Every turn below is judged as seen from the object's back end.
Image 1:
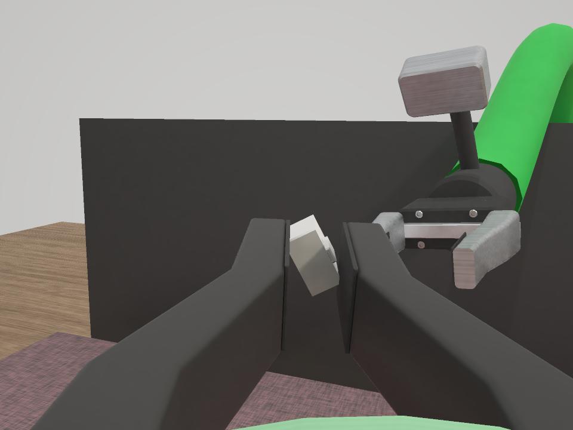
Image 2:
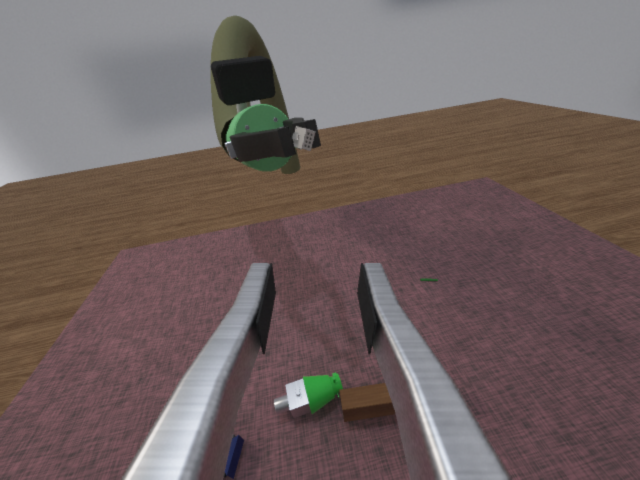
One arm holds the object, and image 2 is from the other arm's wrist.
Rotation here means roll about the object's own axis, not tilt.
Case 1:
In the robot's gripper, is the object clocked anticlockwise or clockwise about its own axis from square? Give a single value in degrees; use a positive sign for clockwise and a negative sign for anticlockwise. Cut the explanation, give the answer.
-29.3
